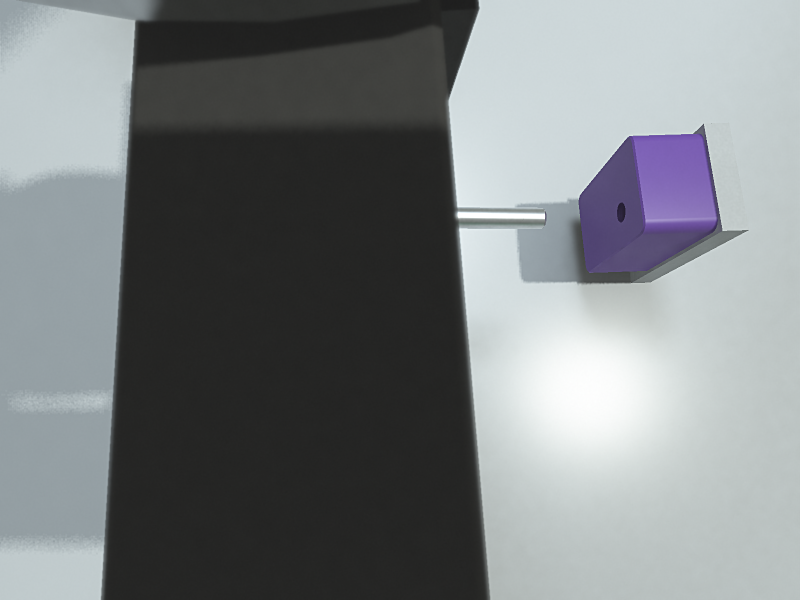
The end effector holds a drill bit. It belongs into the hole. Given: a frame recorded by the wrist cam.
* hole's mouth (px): (621,212)
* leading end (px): (543,218)
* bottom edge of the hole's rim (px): (620,222)
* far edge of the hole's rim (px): (616,212)
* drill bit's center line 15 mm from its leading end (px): (484,218)
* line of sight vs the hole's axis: 67°
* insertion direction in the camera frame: [1.00, -0.03, 0.01]

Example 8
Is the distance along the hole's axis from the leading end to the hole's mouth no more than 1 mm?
no
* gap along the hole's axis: 27.1 mm

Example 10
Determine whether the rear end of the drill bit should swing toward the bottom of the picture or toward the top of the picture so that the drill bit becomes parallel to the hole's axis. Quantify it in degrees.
2° down

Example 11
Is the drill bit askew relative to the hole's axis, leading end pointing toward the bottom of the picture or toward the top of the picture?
down

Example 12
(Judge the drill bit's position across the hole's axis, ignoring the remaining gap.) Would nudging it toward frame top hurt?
No

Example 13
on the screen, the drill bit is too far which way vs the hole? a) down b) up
a

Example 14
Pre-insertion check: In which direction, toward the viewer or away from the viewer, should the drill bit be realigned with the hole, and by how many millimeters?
Away from the viewer, 17.4 mm
